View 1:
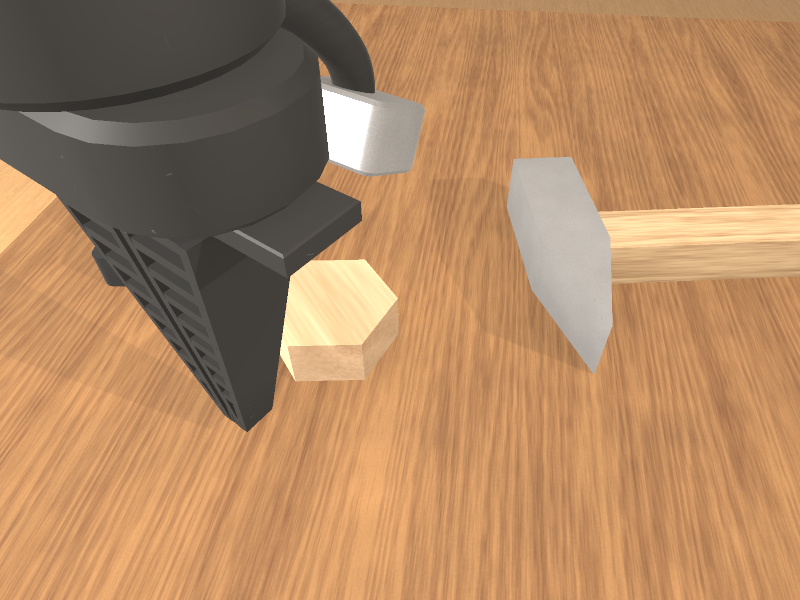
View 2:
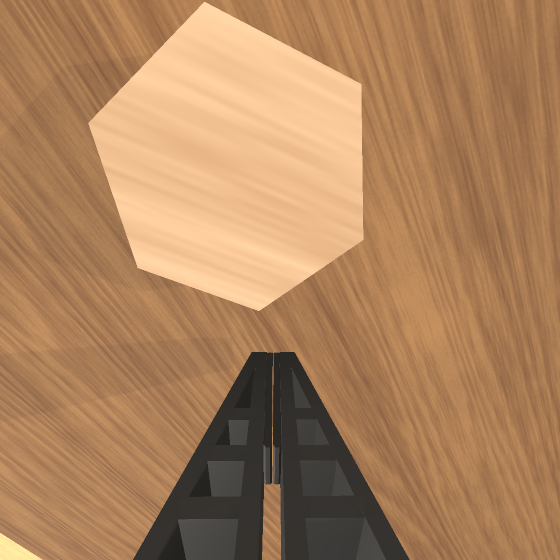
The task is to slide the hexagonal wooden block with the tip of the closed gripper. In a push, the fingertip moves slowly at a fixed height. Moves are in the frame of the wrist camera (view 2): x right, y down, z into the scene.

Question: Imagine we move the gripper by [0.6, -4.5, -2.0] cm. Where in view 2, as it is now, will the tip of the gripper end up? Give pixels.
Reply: [295, 211]

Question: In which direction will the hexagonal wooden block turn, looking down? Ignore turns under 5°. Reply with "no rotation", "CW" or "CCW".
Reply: CCW

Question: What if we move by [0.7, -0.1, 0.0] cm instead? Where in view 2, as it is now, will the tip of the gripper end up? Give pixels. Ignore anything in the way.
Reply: [296, 367]

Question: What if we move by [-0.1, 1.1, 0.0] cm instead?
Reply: [269, 403]

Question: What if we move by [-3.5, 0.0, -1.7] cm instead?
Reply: [134, 388]

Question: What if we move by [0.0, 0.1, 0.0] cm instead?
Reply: [274, 372]
